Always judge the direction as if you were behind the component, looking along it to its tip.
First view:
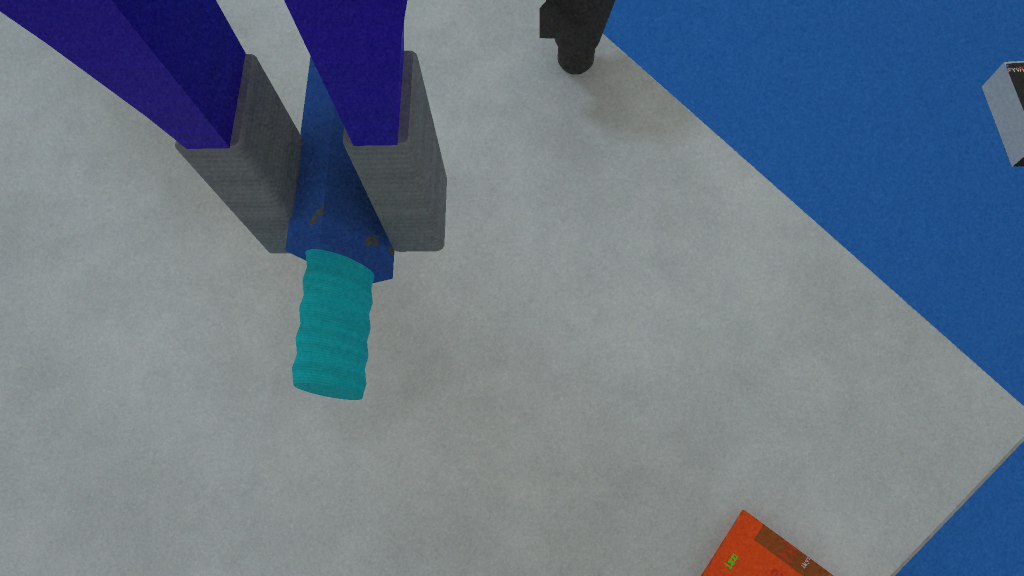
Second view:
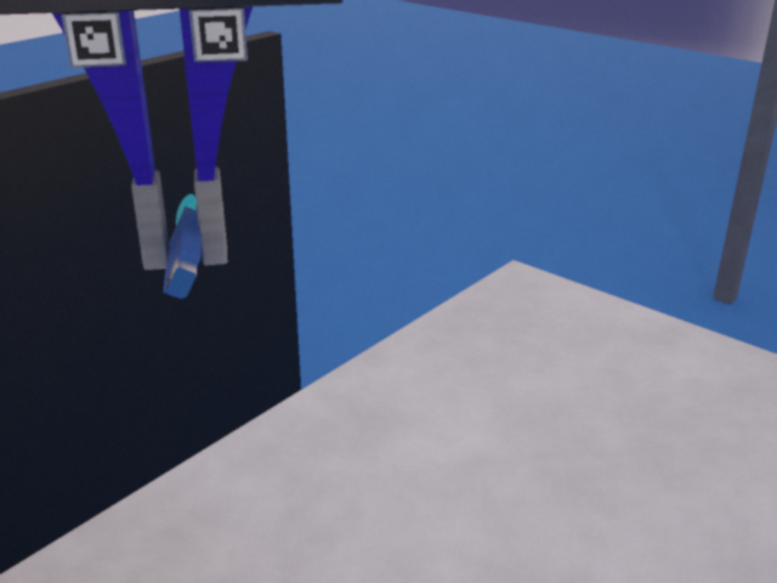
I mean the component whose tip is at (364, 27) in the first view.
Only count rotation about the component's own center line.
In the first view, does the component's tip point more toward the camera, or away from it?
away

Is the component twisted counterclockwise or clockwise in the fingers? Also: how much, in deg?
counterclockwise, 27°
